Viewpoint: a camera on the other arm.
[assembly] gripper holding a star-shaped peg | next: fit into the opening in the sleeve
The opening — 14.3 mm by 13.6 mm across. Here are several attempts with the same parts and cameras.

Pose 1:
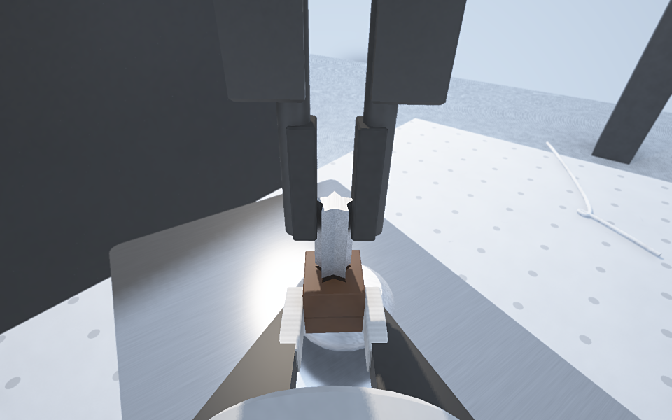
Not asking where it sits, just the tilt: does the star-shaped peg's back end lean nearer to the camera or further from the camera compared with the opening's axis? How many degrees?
3° further
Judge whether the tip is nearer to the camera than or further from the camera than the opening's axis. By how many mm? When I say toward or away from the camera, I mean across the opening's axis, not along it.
0 mm
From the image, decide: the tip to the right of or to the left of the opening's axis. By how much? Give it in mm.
0 mm
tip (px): (333, 267)
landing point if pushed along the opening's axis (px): (333, 270)
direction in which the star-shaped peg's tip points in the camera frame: [-0.02, 0.84, 0.53]
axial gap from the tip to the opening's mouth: 2 mm

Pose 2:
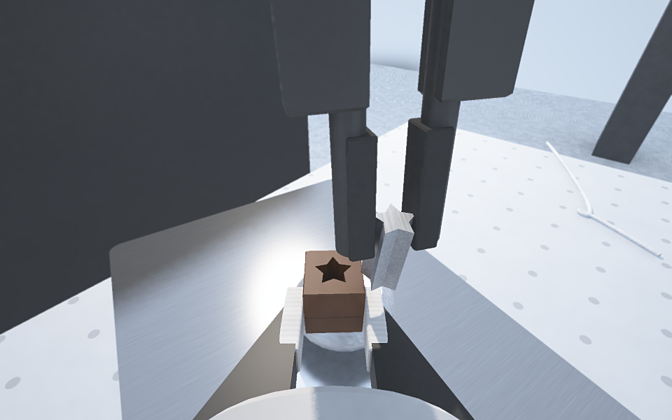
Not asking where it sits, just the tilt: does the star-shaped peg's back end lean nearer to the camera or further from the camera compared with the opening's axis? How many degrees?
6° nearer
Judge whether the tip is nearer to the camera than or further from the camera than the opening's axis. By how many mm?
4 mm nearer
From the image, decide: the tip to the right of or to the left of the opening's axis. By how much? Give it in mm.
17 mm right
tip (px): (380, 276)
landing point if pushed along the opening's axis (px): (379, 282)
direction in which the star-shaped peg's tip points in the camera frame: [-0.07, 0.74, 0.67]
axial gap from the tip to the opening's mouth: 3 mm

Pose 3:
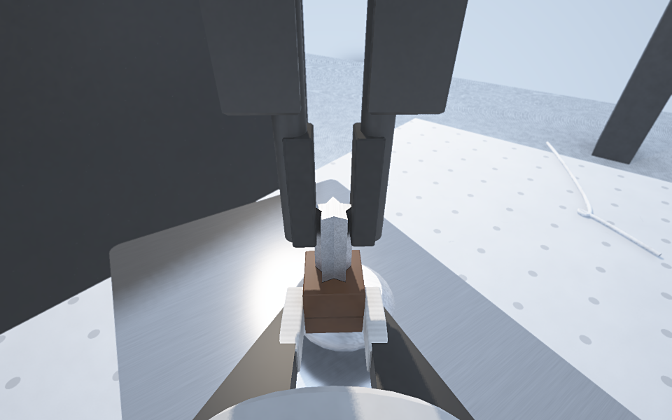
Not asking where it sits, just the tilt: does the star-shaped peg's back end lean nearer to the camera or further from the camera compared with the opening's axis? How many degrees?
0°
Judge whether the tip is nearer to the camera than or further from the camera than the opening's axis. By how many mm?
0 mm
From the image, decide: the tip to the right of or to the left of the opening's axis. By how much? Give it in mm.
0 mm
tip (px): (333, 270)
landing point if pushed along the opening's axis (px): (333, 270)
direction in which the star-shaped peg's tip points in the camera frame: [-0.01, 0.81, 0.58]
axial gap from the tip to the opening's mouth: 0 mm

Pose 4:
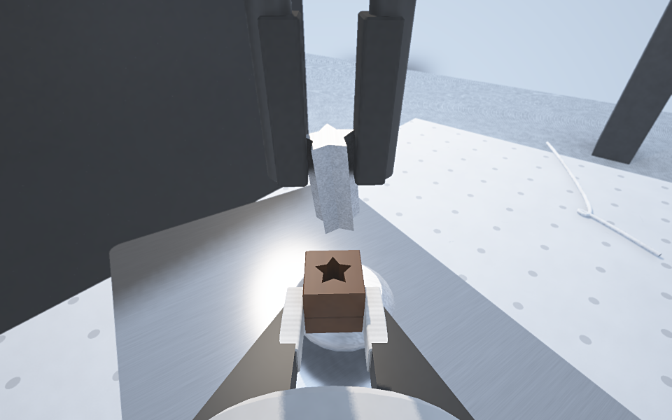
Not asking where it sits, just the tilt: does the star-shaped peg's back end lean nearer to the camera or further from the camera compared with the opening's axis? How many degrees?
5° nearer
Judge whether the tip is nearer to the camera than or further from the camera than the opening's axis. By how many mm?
6 mm nearer
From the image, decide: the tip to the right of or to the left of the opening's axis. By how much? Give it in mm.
2 mm right
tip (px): (338, 219)
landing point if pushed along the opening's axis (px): (337, 281)
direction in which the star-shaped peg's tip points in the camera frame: [0.10, 0.75, 0.65]
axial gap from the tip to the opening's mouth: 29 mm

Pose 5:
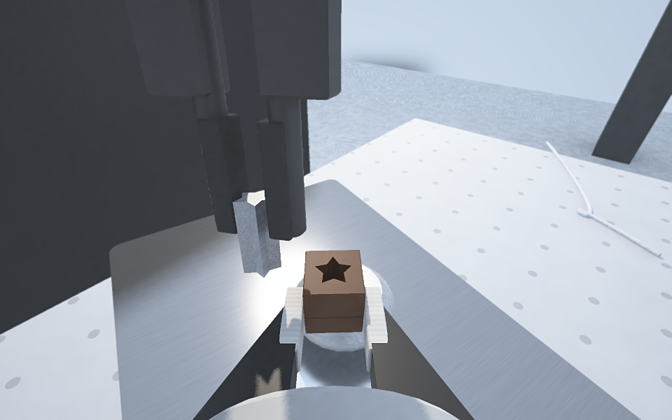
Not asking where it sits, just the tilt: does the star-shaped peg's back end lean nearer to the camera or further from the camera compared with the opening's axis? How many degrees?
10° further
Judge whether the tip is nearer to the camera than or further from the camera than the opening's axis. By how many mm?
5 mm further
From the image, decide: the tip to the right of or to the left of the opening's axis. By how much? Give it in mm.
26 mm left
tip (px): (262, 266)
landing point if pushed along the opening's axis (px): (263, 268)
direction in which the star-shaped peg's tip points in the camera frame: [0.00, 0.90, 0.44]
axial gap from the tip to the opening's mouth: 1 mm

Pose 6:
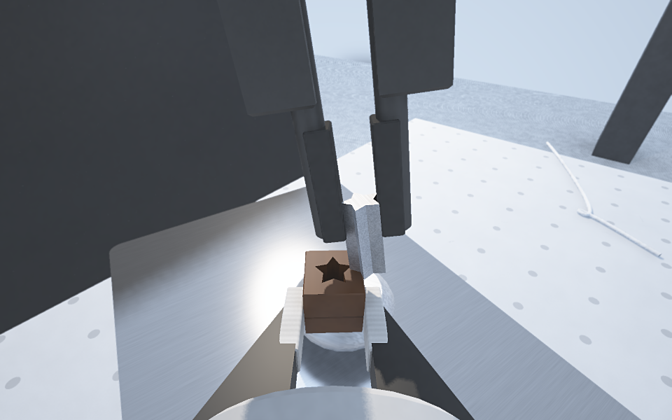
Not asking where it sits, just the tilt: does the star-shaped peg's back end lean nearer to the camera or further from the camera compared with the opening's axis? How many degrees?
7° further
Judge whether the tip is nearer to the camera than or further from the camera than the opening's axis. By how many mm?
1 mm further
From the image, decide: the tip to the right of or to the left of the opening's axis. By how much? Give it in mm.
13 mm right
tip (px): (368, 267)
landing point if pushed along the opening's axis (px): (368, 269)
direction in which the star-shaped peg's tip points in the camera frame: [0.14, 0.87, 0.47]
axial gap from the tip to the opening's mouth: 1 mm

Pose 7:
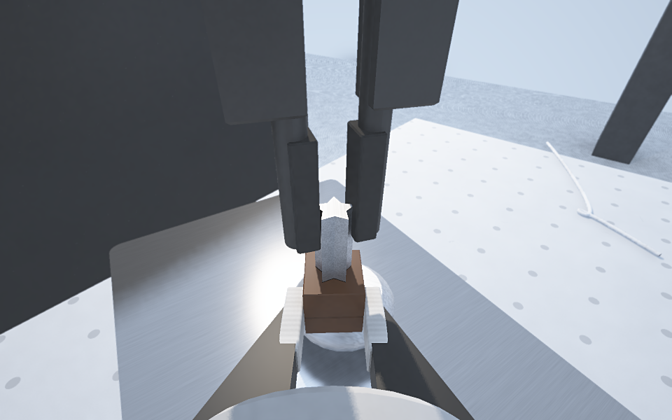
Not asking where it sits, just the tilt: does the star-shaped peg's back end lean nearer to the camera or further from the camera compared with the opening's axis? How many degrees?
0°
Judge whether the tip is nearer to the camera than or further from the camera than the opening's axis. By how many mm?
0 mm
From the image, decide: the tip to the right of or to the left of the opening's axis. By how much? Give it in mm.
0 mm
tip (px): (333, 270)
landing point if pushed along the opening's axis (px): (333, 270)
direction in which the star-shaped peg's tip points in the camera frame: [-0.02, 0.81, 0.58]
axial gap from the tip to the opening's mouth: 0 mm

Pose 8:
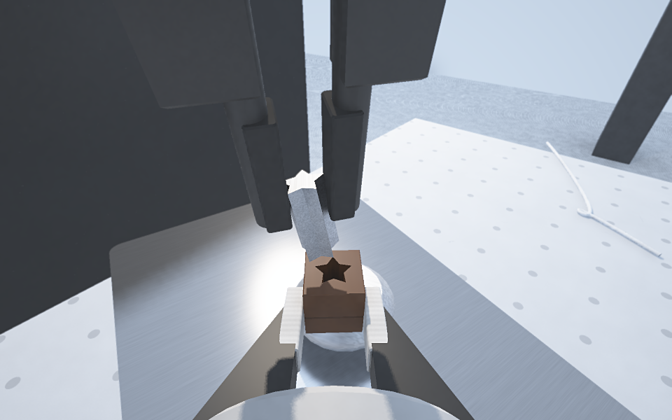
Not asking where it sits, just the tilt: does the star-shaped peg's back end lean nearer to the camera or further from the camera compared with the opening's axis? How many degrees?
0°
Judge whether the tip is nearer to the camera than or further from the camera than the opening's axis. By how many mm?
0 mm
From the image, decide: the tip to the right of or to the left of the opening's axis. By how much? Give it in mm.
5 mm left
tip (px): (320, 248)
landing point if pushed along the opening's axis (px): (321, 269)
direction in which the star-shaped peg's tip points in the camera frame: [0.17, 0.79, 0.58]
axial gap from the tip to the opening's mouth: 11 mm
